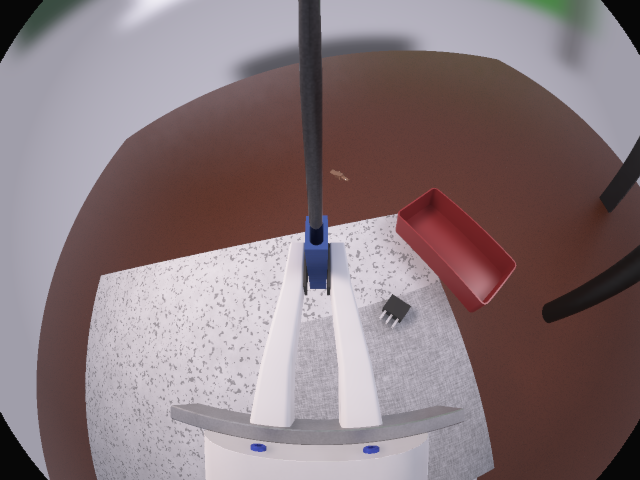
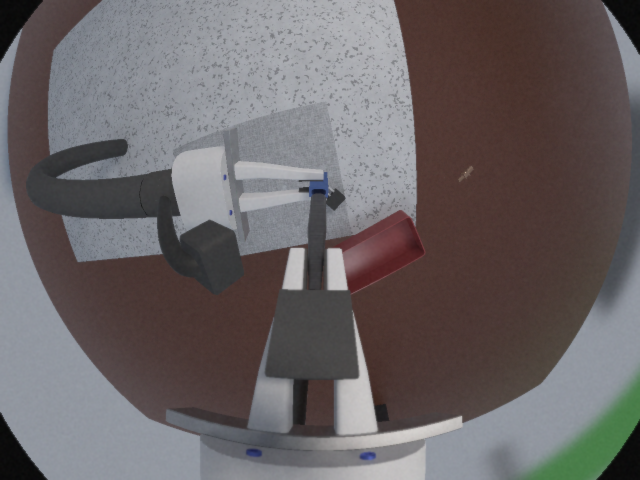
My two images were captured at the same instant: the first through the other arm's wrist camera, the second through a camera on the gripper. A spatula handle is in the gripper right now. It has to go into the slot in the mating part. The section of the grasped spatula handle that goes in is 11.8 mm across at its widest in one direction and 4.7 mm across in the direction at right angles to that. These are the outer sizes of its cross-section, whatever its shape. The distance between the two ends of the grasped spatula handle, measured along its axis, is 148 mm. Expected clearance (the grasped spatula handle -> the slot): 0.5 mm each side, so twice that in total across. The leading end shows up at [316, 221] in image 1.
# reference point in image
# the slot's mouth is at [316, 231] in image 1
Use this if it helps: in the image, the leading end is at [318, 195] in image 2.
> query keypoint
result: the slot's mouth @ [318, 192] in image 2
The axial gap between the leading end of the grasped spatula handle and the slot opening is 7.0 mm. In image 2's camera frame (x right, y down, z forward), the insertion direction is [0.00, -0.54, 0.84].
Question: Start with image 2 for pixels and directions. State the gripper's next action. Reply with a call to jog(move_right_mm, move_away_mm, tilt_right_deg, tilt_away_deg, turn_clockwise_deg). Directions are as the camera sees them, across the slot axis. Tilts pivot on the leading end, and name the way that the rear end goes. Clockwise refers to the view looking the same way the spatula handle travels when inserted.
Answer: jog(0.0, 0.0, 0, 0, 0)
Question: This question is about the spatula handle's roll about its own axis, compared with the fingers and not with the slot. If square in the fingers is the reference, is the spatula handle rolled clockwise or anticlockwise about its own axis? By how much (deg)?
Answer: 0.0°
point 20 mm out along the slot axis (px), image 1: [315, 199]
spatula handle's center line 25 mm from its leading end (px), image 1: [314, 172]
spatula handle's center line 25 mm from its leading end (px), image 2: [318, 207]
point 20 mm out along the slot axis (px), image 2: [318, 201]
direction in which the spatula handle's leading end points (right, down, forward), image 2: [0.00, -0.54, 0.84]
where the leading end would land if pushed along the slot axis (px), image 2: [318, 192]
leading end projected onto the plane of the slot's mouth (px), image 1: [316, 231]
